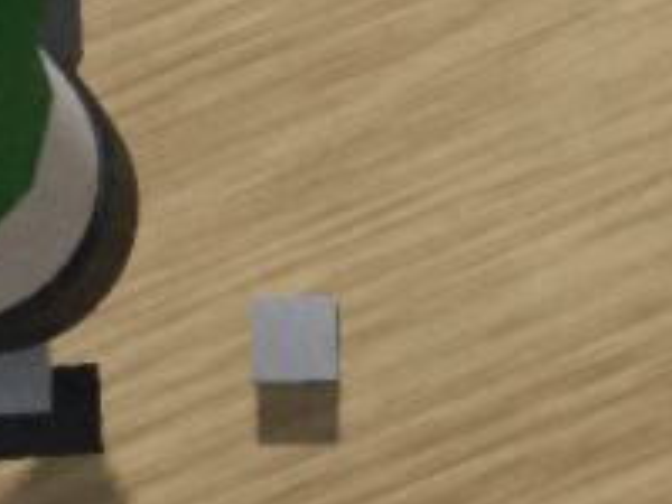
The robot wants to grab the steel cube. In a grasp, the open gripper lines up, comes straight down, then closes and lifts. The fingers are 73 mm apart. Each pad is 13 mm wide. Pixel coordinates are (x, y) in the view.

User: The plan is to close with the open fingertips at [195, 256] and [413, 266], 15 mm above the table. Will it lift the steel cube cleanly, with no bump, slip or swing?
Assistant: No
